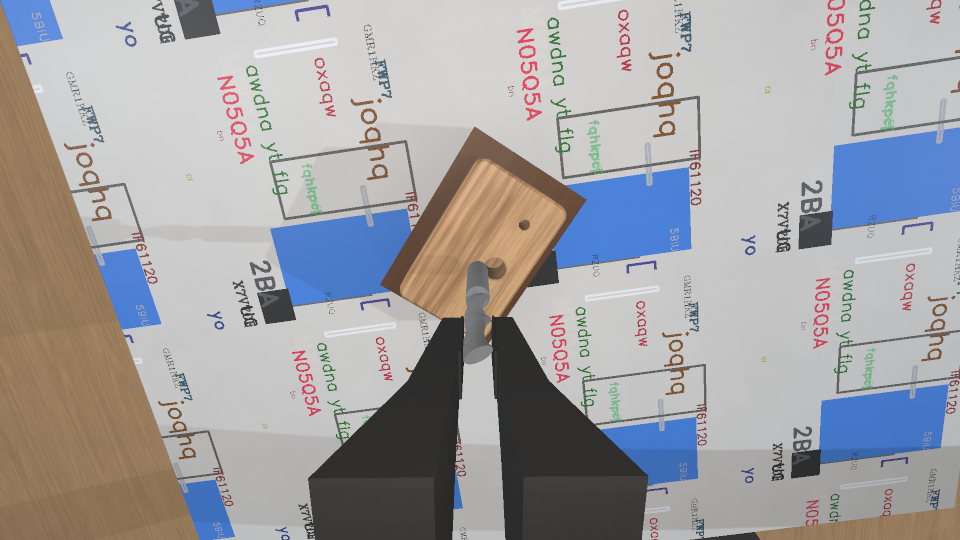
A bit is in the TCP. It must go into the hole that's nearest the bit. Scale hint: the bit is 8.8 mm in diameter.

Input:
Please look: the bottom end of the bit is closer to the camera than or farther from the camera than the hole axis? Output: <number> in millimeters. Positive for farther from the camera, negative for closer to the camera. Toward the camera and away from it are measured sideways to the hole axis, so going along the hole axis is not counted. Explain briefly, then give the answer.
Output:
Leading end at (477, 270), hole at (495, 269)
Gap along the axis ≈ 7.8 mm
Pushed straight in, it lands at (477, 265)
Its miss has a component of 5.2 px closer to the camera
Scale that way ≈ 2.13 px/mm
Offset = 5.2 / 2.13 = 2.4 mm
=> -2.4

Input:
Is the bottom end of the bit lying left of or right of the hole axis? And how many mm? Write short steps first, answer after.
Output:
Leading end at (477, 270), hole at (495, 269)
Gap along the axis ≈ 7.8 mm
Pushed straight in, it lands at (477, 265)
Its miss has a component of 17.2 px left
Scale that way ≈ 2.2 px/mm
Offset = 17.2 / 2.2 = 7.8 mm
=> 7.8 mm left
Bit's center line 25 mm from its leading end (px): (477, 287)
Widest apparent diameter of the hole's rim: 22 px
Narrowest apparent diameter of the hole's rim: 21 px
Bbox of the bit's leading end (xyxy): [469, 262, 485, 277]
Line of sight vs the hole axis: 16°
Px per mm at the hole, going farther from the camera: 2.1
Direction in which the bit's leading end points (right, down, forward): [-0.01, -0.27, 0.96]
